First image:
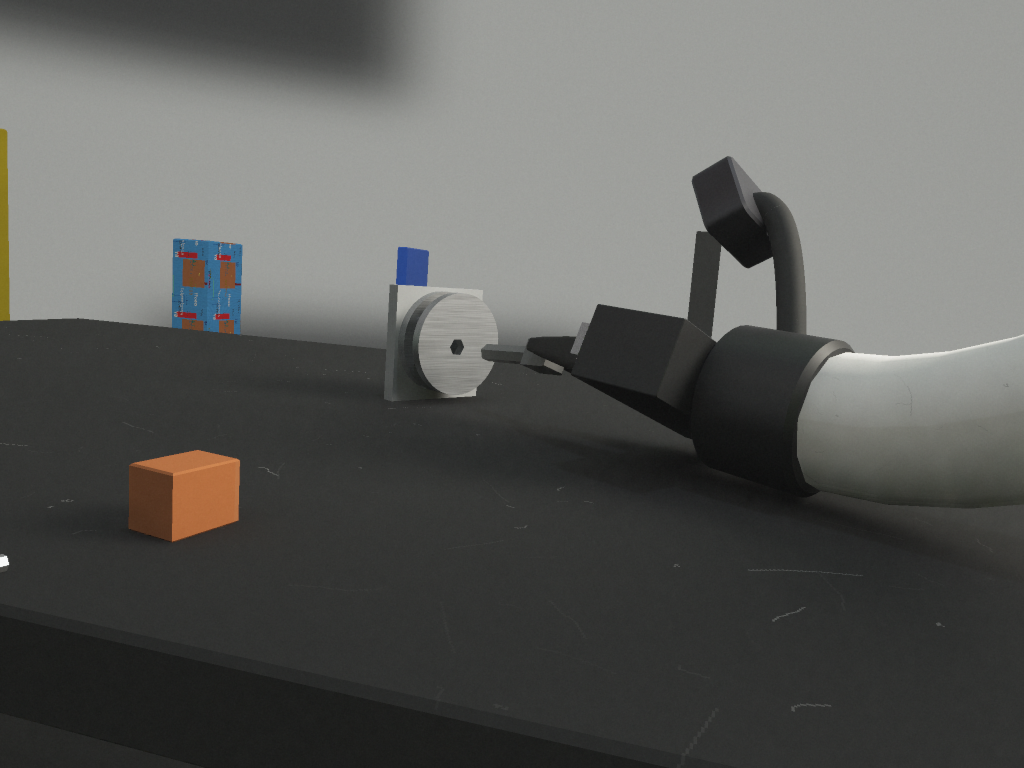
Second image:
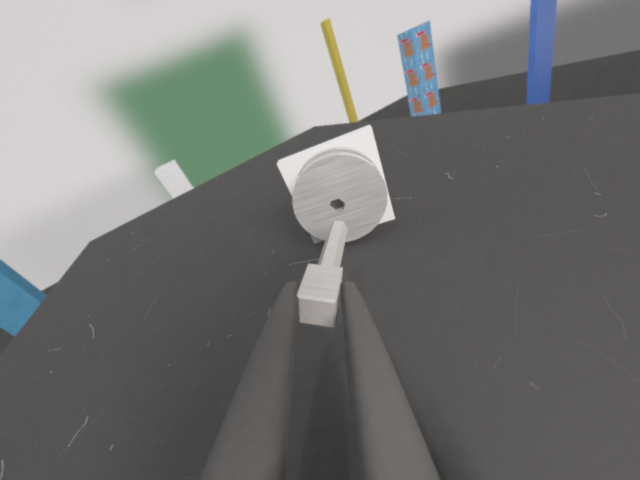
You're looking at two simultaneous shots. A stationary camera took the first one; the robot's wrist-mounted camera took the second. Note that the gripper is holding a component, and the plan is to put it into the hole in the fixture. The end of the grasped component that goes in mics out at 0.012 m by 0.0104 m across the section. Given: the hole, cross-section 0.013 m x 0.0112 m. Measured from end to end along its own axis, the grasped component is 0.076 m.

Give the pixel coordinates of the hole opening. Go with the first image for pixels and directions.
[457, 347]
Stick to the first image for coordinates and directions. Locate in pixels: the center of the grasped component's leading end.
[487, 352]
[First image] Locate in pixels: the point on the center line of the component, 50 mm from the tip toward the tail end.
[530, 355]
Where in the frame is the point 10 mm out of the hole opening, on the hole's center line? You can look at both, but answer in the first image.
[466, 348]
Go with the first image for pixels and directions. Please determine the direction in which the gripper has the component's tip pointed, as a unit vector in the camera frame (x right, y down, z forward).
[-0.57, -0.07, 0.82]
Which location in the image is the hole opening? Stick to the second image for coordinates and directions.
[337, 206]
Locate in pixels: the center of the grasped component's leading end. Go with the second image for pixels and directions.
[338, 227]
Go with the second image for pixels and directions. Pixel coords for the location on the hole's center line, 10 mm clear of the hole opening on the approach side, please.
[337, 211]
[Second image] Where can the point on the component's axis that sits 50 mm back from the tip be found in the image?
[326, 274]
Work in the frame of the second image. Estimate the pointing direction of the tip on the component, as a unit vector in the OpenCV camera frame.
[0.18, -0.52, 0.84]
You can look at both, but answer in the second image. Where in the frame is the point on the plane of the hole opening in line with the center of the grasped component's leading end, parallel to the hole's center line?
[337, 206]
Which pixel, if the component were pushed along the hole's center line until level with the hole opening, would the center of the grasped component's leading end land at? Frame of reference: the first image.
[456, 347]
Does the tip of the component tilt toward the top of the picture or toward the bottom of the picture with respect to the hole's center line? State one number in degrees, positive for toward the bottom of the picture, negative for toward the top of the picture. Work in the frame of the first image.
3.1
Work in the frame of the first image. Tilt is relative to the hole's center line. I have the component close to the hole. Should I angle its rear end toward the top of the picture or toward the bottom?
Bottom
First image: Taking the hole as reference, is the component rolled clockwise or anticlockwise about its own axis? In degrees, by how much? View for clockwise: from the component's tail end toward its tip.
clockwise, 20.8°
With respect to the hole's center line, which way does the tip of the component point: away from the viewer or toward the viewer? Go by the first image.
away
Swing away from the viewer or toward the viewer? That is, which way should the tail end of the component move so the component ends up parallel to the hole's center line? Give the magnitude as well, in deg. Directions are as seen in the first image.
away, 9.0°
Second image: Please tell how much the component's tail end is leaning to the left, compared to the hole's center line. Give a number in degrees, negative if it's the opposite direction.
9.3
